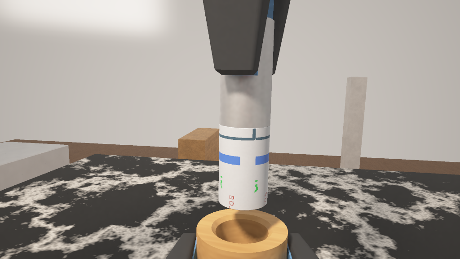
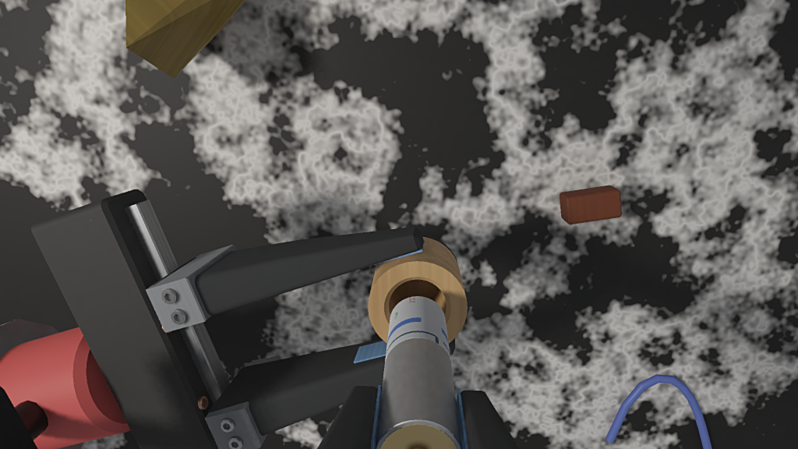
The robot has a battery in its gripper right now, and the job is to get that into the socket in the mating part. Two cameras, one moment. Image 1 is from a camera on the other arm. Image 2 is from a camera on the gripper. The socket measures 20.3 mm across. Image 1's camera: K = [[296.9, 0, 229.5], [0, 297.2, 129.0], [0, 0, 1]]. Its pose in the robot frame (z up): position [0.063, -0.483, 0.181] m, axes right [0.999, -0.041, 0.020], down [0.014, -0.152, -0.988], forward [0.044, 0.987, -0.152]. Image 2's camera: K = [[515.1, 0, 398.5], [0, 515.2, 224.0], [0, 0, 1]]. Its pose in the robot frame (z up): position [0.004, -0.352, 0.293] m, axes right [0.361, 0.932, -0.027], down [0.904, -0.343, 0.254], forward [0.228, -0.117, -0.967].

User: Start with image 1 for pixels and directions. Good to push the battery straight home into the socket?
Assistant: Yes. It's lined up and straight, so slide it straight in.

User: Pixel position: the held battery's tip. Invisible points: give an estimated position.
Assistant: (242, 200)

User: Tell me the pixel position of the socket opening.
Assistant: (242, 227)

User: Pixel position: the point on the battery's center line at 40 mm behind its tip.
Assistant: (245, 93)

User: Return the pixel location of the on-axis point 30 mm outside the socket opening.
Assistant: (244, 150)

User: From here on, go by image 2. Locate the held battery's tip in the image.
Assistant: (417, 321)

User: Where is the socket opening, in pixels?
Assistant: (417, 308)

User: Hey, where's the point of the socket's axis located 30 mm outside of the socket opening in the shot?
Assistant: (417, 350)

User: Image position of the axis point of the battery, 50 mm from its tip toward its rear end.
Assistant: (418, 415)

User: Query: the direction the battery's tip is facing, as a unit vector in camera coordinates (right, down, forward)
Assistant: [0.03, -0.25, 0.97]

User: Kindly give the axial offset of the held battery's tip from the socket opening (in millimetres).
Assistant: 10.6 mm

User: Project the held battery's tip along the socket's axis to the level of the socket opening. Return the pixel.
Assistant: (417, 308)

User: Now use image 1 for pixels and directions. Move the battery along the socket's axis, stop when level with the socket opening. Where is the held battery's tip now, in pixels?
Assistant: (242, 227)
